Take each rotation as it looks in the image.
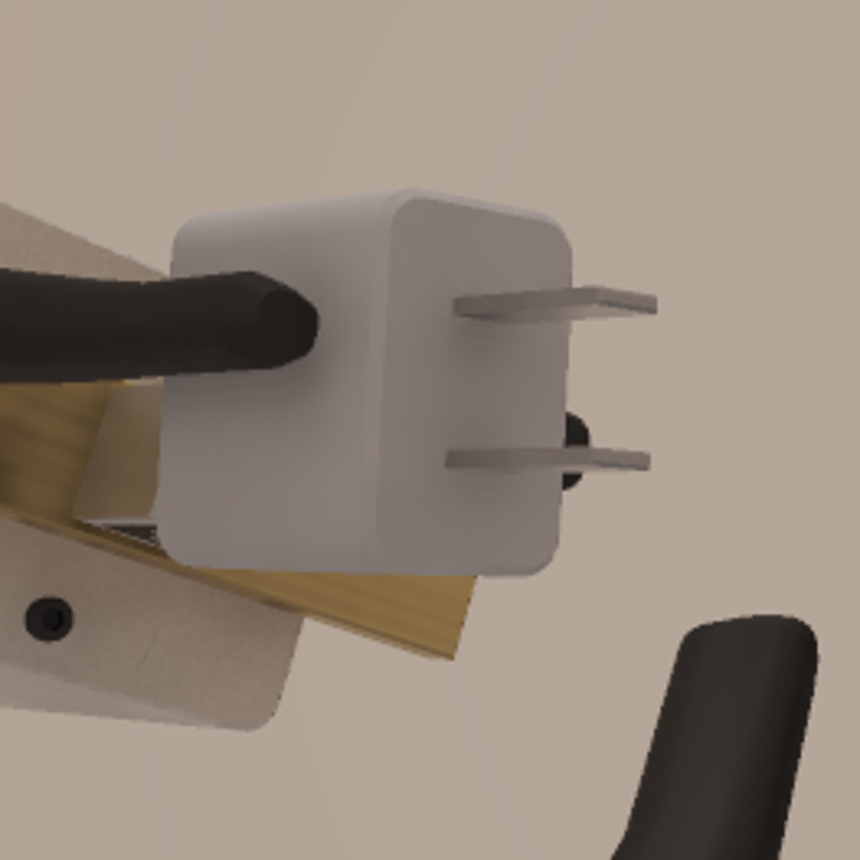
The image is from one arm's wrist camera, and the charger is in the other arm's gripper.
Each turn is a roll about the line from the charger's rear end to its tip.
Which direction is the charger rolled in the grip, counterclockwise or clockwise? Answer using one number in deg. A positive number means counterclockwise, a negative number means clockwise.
15
